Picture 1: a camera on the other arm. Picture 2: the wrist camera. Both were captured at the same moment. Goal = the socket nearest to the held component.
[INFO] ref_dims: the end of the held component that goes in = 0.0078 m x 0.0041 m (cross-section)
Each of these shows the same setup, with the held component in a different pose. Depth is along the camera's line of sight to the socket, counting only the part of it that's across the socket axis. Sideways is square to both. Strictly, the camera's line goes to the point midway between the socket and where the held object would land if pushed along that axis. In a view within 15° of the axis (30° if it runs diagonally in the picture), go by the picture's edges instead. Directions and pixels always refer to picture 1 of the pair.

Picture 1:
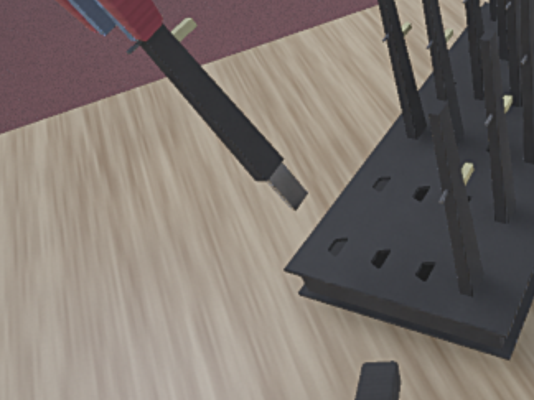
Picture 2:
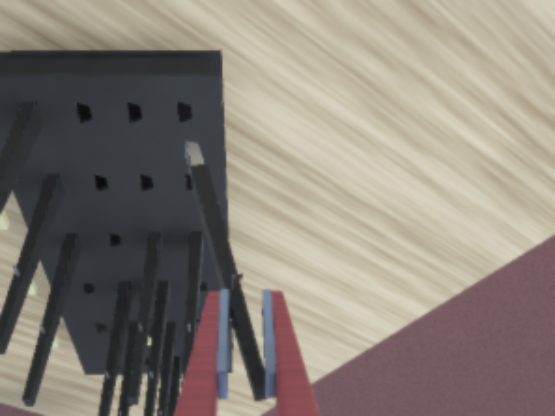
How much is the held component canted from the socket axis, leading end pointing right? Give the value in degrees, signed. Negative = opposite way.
12
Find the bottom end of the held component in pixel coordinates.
(297, 201)
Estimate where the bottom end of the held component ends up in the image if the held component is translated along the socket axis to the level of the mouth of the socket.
(322, 249)

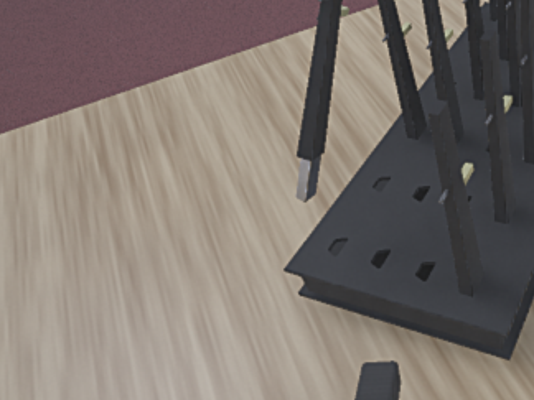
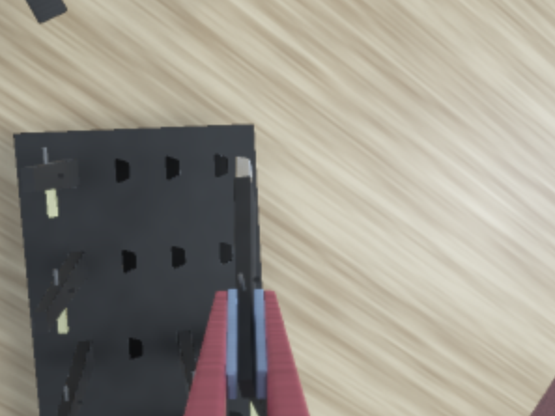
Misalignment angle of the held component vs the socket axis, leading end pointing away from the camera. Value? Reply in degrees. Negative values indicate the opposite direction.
-11
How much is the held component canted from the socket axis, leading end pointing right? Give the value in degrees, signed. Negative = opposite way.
-28
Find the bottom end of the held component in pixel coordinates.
(305, 196)
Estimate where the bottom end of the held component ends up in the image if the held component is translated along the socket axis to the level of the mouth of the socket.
(327, 242)

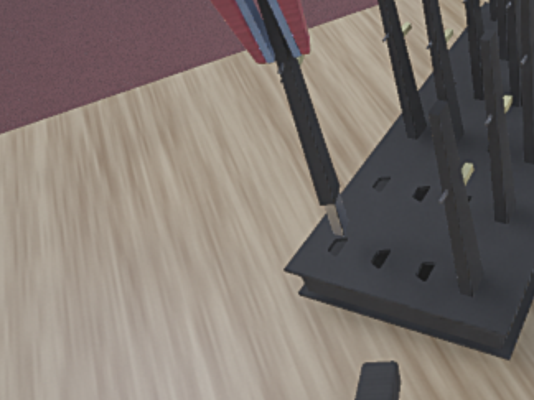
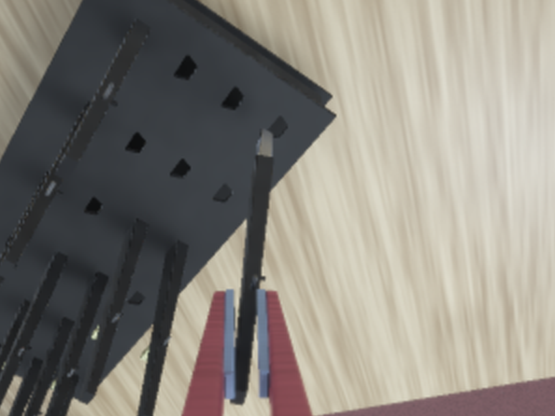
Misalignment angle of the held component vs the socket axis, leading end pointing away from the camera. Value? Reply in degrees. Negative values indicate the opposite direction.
-5
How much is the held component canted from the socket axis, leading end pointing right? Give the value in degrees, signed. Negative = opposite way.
-5
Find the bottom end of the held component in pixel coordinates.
(340, 228)
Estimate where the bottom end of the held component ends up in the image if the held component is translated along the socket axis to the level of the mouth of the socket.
(348, 246)

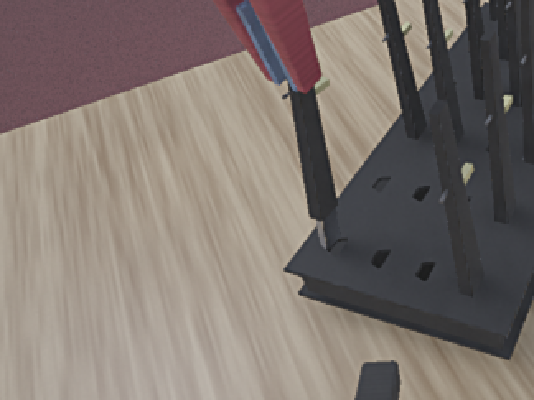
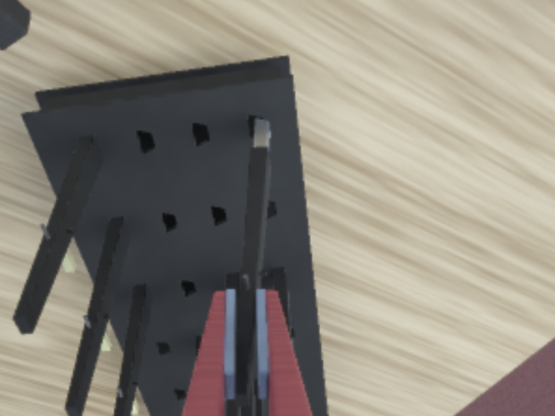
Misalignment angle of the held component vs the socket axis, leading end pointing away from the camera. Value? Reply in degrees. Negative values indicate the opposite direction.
0
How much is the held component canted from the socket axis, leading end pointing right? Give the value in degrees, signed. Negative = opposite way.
-10
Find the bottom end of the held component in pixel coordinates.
(329, 241)
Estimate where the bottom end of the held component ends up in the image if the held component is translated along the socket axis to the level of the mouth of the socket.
(331, 245)
